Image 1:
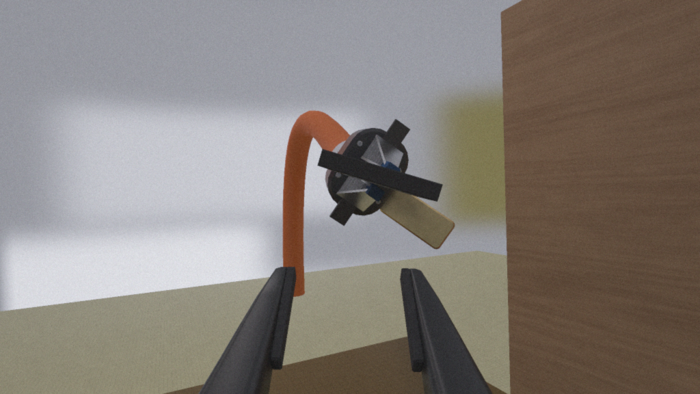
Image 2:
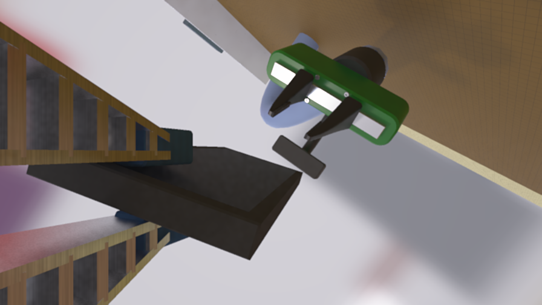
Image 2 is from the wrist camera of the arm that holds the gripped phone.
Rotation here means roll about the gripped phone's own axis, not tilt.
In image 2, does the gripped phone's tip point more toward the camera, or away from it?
away
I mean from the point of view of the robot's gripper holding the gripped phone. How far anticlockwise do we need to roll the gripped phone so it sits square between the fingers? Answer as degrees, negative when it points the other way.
17
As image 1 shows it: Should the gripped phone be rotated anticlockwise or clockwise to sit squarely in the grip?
clockwise
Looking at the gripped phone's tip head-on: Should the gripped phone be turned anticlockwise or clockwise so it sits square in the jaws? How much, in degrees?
clockwise, 17 degrees
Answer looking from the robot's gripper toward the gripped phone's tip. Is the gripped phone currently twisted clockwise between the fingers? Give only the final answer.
yes
